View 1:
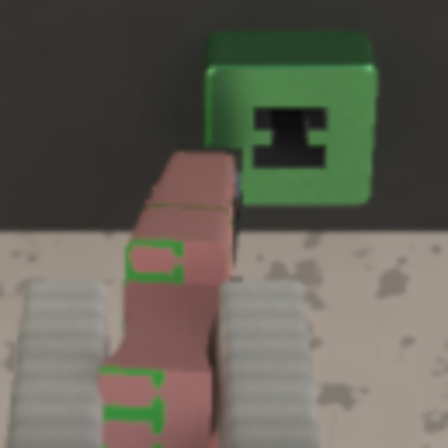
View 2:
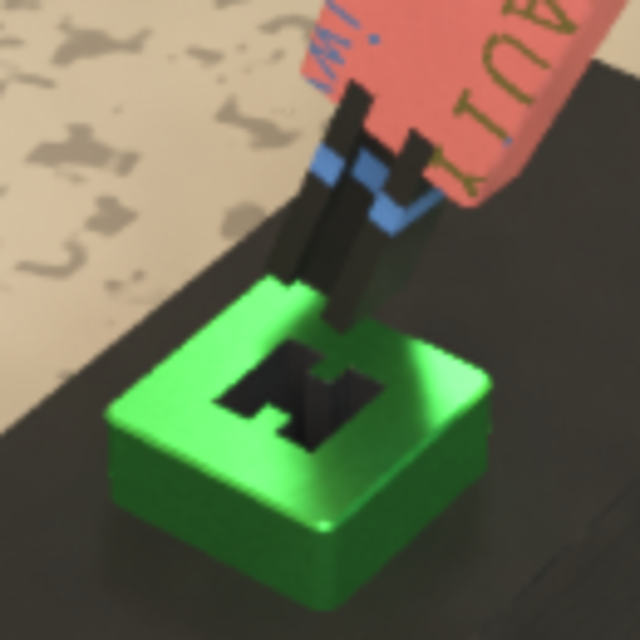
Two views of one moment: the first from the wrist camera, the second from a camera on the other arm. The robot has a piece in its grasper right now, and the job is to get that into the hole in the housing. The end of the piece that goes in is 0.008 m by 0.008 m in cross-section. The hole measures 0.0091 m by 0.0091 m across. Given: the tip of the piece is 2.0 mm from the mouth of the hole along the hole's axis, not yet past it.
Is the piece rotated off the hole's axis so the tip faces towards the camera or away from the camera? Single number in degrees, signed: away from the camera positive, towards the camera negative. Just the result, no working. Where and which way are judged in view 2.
7.0
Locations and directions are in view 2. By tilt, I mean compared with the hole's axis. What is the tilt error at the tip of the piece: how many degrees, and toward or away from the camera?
7.0° away from the camera
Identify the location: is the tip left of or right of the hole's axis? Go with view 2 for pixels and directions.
Right
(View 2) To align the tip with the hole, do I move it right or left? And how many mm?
2 mm left
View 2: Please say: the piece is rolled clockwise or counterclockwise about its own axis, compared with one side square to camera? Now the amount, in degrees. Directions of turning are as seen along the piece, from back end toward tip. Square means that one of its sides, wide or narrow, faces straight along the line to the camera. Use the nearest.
19.8° clockwise
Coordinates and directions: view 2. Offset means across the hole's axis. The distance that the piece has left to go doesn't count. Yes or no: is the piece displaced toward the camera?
No
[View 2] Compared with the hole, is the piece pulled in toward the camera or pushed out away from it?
Pushed out
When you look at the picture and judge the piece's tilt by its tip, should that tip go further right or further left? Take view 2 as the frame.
The tip should go further right.
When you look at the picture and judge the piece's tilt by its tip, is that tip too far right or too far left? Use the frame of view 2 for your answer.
The tip is too far left.
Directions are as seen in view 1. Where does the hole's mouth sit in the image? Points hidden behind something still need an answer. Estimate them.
(289, 138)
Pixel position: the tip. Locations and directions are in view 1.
(211, 176)
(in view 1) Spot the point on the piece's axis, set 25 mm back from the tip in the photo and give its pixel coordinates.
(196, 245)
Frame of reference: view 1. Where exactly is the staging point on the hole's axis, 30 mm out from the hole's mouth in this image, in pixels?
(311, 298)
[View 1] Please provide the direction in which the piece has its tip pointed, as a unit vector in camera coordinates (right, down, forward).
[0.09, -0.09, 0.99]
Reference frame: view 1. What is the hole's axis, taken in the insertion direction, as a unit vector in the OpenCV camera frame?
[0.00, -0.40, 0.92]
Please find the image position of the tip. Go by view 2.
(332, 281)
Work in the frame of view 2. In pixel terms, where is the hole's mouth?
(299, 394)
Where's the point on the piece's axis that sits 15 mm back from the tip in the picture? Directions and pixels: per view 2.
(398, 144)
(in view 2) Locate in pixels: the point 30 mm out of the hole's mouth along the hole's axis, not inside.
(299, 60)
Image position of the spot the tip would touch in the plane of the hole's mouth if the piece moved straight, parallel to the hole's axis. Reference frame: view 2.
(332, 302)
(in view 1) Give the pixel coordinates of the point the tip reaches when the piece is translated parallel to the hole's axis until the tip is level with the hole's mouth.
(210, 167)
